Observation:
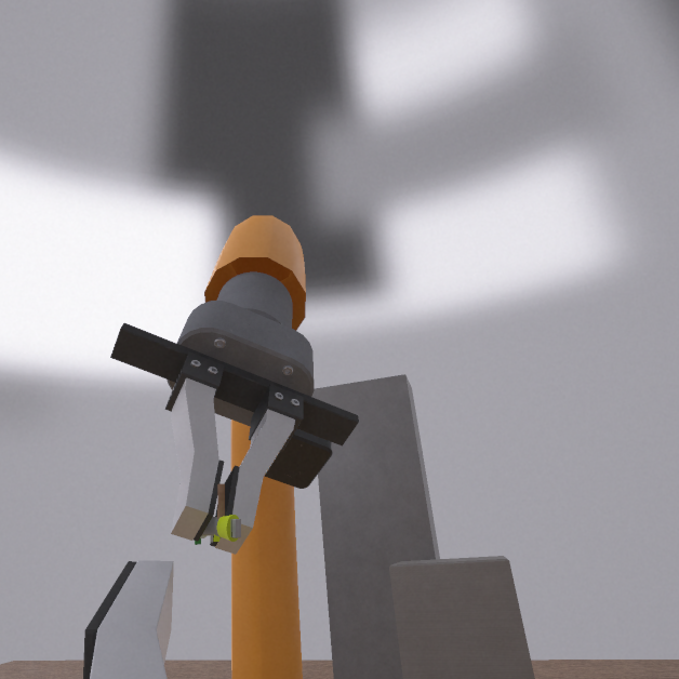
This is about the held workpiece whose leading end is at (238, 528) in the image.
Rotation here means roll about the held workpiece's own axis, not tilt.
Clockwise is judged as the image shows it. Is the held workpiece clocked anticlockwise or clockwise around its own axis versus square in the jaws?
anticlockwise
